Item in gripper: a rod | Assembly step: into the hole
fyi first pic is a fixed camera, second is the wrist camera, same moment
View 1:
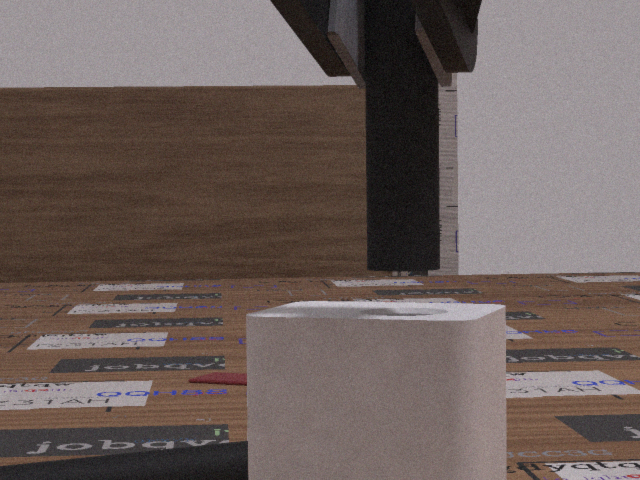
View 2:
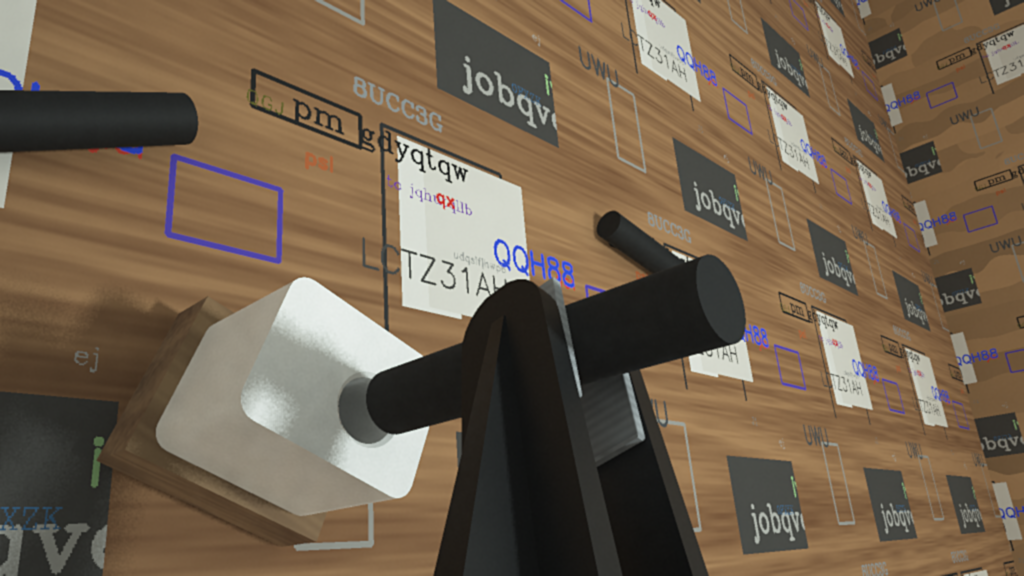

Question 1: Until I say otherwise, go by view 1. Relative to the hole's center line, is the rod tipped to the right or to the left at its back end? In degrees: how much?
0°

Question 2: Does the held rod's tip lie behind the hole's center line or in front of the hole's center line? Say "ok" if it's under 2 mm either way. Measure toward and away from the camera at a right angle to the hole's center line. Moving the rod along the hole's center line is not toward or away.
ok
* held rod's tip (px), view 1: [403, 269]
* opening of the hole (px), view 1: [404, 311]
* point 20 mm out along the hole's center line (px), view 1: [403, 215]
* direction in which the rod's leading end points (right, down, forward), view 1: [0.01, 1.00, 0.04]
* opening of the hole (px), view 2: [369, 409]
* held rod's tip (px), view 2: [392, 401]
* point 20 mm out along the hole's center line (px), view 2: [424, 392]
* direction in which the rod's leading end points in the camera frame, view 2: [-0.72, 0.29, 0.63]
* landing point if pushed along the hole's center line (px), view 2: [369, 409]
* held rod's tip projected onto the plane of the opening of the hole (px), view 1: [404, 311]
